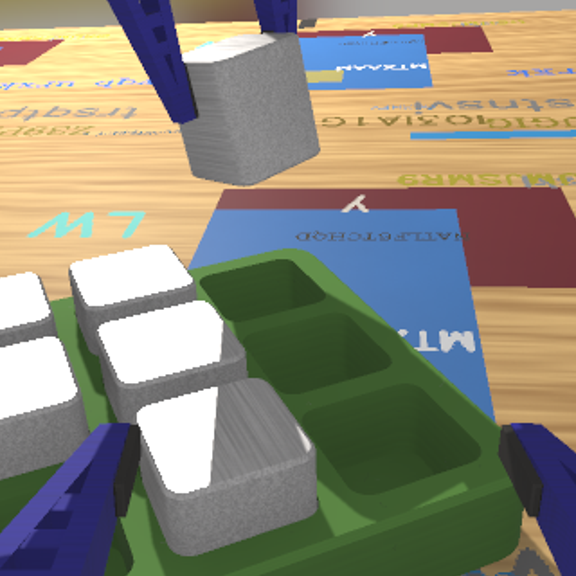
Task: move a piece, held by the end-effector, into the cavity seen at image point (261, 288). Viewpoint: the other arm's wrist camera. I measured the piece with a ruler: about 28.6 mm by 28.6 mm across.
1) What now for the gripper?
Tilt the piece's back end 9° right and 3° toward the camera, pivoting on its leading end. Roll it 18° clockwise, as seen from its back end. Shift the piece 1 mm left and 18 mm toward the camera. Then push it straight in.

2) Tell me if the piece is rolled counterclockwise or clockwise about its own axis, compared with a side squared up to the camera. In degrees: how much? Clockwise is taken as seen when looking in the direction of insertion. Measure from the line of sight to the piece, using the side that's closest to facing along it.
35° counterclockwise
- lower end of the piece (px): [256, 165]
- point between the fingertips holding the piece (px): [236, 100]
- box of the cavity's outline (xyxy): [195, 256, 331, 325]
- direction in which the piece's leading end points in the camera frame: [0.21, 0.88, 0.42]
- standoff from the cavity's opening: 30 mm
